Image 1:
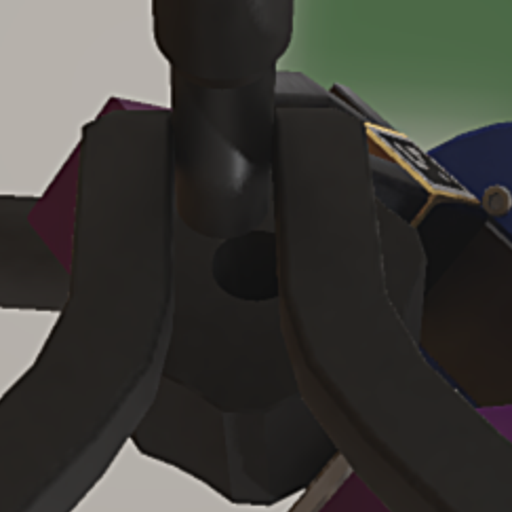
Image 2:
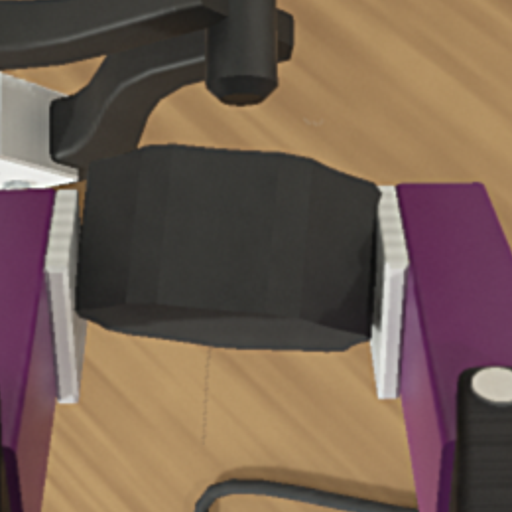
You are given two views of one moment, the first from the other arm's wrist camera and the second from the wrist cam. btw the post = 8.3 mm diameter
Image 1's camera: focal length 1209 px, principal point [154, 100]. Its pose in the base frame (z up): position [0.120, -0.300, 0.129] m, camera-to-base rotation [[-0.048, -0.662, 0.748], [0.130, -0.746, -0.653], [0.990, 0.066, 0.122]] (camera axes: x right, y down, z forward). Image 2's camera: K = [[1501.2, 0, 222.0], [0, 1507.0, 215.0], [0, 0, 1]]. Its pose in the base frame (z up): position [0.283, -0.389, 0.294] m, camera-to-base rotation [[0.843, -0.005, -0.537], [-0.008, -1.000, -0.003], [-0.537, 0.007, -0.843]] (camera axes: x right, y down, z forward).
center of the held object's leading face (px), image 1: [256, 264]
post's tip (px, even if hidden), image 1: [222, 210]
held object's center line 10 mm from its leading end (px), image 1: [260, 327]
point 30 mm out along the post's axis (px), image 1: [222, 377]
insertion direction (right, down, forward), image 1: [-0.04, -0.66, -0.75]
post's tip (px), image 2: [242, 100]
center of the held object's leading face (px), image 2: [235, 182]
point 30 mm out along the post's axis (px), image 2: [246, 365]
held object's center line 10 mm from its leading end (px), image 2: [226, 272]
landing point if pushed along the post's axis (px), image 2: [233, 91]
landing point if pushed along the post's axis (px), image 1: [258, 199]

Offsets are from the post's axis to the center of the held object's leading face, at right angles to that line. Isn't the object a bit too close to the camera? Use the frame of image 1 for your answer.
No

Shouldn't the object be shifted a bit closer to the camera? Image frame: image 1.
Yes

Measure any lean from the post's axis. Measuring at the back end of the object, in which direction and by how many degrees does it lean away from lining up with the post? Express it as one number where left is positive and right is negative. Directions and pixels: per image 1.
-4°

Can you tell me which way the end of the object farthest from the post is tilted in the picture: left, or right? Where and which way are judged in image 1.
Right

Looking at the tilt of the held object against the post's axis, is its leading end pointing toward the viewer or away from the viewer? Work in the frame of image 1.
away

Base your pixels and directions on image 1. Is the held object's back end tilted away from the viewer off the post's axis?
no

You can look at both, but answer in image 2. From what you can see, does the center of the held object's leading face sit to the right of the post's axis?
no

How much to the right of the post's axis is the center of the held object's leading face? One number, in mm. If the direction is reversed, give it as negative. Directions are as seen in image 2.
-0.9
